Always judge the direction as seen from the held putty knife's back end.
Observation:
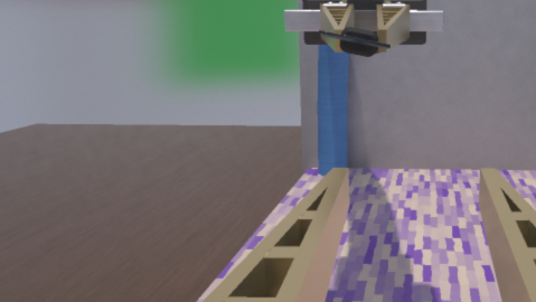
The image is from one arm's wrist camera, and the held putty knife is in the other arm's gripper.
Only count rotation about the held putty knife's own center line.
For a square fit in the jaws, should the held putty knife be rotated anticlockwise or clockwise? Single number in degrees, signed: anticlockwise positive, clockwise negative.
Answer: -12
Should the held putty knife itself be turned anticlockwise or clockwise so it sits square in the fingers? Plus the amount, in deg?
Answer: clockwise, 12°
